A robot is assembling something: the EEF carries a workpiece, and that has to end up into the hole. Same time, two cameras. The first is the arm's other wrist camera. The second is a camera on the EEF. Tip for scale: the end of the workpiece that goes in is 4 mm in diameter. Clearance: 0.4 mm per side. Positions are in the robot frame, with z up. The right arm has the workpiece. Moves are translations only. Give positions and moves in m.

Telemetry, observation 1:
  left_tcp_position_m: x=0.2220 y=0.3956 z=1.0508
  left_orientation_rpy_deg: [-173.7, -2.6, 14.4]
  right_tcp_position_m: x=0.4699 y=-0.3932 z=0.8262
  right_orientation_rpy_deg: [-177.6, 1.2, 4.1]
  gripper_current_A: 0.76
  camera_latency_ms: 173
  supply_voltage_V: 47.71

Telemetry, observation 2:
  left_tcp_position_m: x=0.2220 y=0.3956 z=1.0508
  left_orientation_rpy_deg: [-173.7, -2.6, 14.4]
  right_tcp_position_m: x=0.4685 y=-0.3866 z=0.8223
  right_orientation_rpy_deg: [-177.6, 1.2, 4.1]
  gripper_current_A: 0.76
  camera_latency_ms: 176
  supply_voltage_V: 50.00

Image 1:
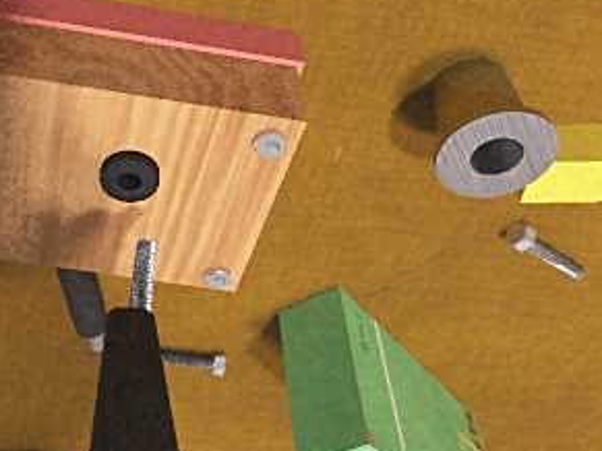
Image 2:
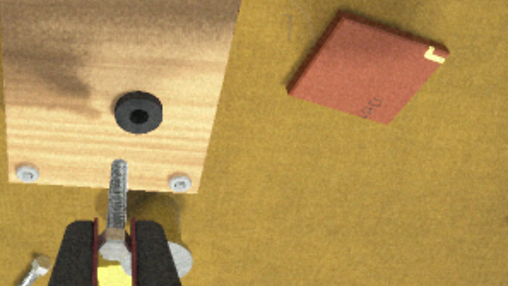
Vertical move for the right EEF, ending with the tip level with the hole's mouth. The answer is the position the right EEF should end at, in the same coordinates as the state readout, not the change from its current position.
x=0.4685 y=-0.3866 z=0.8106
